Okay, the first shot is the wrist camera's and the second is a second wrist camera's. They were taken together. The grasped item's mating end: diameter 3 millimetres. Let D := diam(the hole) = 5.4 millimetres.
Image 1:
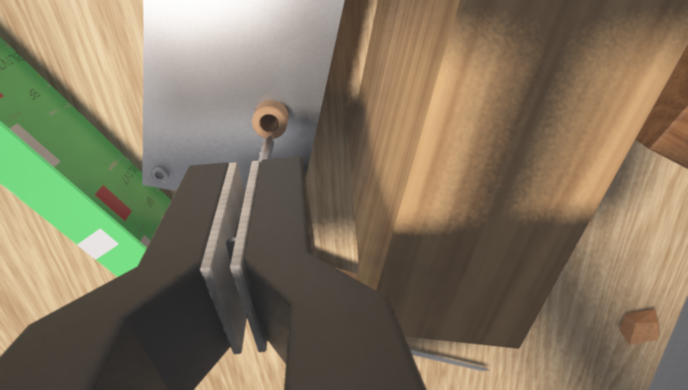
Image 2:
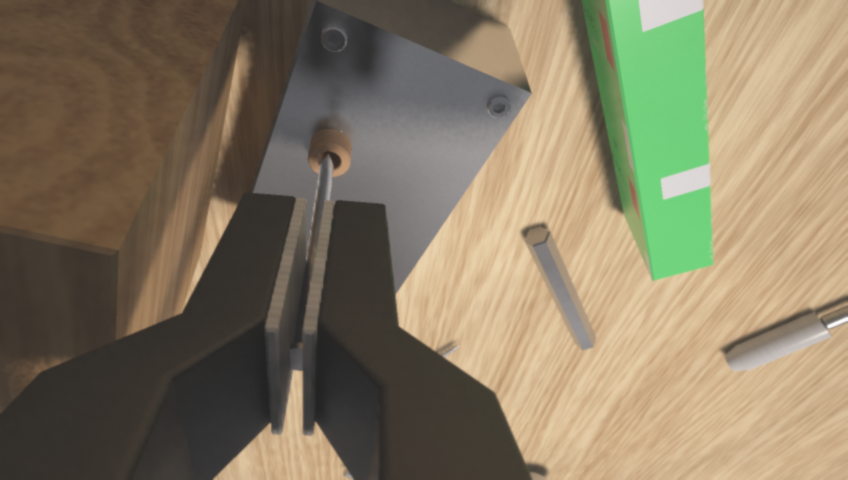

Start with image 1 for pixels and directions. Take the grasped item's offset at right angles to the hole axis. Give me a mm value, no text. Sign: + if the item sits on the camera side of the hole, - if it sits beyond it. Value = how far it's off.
-2.8
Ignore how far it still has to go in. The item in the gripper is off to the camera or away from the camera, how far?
Away from the camera, 2.8 mm.
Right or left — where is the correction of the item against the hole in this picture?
Left
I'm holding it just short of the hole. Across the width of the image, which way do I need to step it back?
To the left.
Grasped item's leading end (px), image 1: (270, 136)
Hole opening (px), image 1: (269, 123)
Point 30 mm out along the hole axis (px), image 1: (253, 174)
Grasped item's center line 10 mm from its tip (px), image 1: (266, 151)
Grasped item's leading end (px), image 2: (328, 154)
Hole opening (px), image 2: (329, 161)
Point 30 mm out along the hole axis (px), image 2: (316, 257)
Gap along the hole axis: 1.6 mm
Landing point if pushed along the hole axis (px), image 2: (328, 150)
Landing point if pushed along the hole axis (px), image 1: (271, 134)
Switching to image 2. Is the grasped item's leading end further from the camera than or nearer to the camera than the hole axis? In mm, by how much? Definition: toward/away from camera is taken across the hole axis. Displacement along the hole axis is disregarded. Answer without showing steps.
Nearer, 3.1 mm
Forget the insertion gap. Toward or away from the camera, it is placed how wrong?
Too much toward the camera
